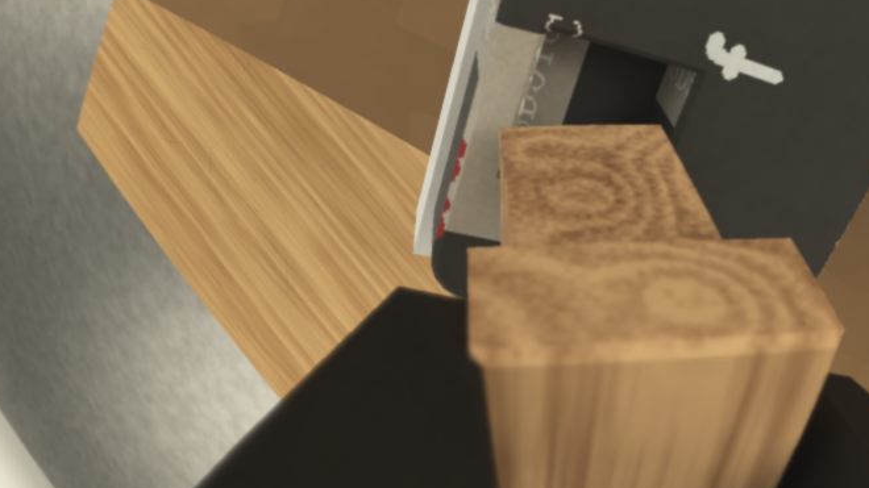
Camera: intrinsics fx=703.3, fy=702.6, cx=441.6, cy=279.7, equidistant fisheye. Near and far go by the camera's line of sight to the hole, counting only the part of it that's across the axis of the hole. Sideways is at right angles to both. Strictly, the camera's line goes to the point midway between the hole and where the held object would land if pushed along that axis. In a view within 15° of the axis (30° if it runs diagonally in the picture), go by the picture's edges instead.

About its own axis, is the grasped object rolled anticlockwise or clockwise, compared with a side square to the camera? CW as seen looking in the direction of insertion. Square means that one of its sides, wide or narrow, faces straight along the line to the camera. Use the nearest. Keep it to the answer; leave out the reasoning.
Clockwise

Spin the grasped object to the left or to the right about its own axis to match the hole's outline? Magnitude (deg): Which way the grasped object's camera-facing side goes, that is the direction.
16° right

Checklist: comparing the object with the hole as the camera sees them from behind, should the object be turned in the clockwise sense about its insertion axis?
Yes

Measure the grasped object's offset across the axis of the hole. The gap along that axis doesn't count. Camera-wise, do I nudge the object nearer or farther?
nearer

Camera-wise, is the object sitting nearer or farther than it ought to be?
farther

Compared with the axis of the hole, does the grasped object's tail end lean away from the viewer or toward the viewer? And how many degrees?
0°

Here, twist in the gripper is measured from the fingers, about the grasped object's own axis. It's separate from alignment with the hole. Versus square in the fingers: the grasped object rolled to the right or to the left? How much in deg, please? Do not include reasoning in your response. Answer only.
17° left

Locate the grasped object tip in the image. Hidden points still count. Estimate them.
[577, 195]

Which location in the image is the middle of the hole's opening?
[600, 124]

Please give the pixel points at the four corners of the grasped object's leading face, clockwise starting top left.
[499, 127], [660, 124], [644, 255], [501, 260]

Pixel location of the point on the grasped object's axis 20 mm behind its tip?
[601, 285]

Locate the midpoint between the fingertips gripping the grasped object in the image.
[626, 385]

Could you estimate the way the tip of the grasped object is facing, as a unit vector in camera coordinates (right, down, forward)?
[0.02, -0.61, 0.79]

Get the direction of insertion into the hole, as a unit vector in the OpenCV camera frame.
[0.02, -0.61, 0.79]

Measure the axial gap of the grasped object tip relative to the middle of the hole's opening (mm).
5.9

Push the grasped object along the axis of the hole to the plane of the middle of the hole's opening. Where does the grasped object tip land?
[571, 174]
